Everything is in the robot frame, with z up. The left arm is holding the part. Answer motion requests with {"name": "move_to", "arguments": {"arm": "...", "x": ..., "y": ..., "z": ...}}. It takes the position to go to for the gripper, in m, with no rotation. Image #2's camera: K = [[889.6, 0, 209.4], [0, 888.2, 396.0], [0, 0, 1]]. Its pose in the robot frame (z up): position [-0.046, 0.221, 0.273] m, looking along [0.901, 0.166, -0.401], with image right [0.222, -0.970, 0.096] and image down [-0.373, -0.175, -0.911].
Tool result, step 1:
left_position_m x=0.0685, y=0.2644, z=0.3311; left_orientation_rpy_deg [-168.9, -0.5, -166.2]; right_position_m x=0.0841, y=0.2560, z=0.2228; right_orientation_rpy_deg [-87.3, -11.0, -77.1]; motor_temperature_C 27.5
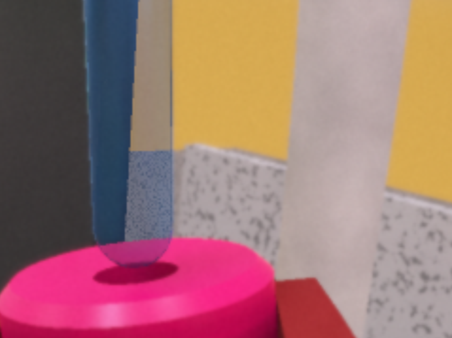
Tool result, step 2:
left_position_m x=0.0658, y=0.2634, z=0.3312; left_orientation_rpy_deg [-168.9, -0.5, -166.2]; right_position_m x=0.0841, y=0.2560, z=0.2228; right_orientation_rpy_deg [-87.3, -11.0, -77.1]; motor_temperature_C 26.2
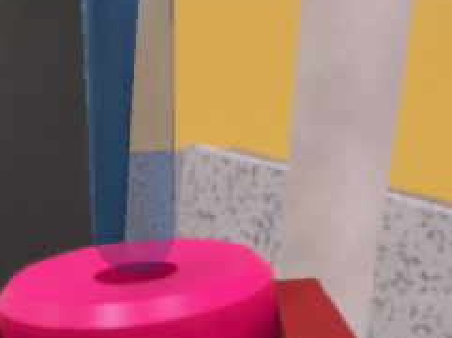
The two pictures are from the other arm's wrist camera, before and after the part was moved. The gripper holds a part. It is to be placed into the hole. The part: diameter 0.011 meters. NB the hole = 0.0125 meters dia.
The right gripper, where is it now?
x=0.0841, y=0.2560, z=0.2228

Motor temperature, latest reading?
26.2 C
